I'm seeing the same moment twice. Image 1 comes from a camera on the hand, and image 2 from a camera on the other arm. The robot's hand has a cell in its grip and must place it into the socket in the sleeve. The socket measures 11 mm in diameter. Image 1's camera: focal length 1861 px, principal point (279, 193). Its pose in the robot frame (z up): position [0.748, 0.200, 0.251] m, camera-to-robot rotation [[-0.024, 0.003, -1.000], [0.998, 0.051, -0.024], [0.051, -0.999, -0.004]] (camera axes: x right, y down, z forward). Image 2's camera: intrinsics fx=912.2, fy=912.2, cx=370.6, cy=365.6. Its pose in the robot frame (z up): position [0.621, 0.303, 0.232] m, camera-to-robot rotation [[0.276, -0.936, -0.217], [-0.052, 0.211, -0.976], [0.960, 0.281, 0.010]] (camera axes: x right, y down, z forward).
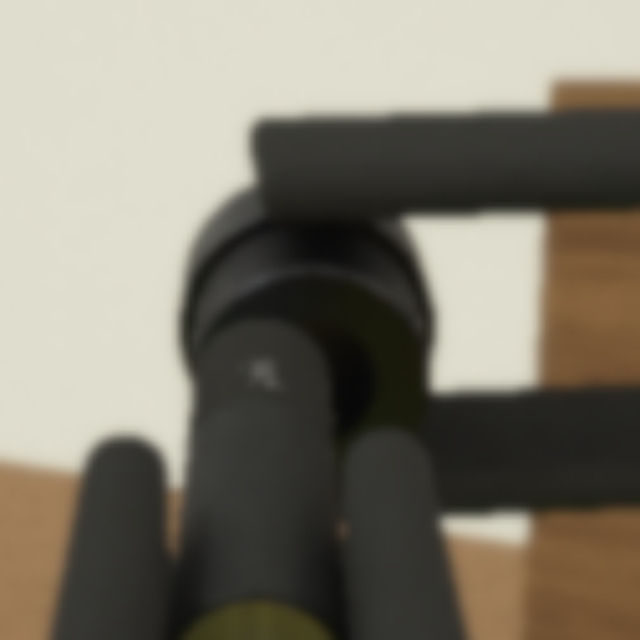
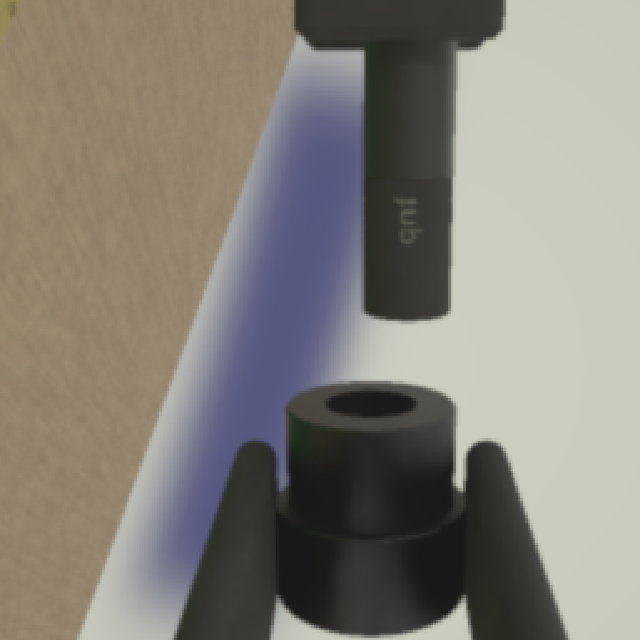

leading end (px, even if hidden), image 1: (260, 381)
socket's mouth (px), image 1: (311, 383)
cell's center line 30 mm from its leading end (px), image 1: (258, 561)
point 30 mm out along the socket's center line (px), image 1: (324, 550)
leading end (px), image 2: (406, 313)
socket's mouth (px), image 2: (371, 403)
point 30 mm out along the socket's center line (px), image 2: (371, 141)
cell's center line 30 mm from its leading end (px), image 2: (410, 49)
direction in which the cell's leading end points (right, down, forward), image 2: [-0.01, 0.97, 0.25]
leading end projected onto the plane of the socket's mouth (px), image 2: (405, 393)
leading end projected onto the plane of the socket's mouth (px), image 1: (260, 336)
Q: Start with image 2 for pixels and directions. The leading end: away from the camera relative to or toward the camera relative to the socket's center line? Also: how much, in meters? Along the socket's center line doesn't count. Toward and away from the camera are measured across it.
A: away, 0.0043 m
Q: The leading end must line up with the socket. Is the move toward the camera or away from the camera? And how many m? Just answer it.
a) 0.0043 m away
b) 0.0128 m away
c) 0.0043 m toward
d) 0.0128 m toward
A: c
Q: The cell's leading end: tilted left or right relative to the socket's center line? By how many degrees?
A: 0 degrees
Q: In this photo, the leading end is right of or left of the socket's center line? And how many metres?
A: right, 0.0041 m
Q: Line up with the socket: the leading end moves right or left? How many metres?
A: left, 0.0041 m
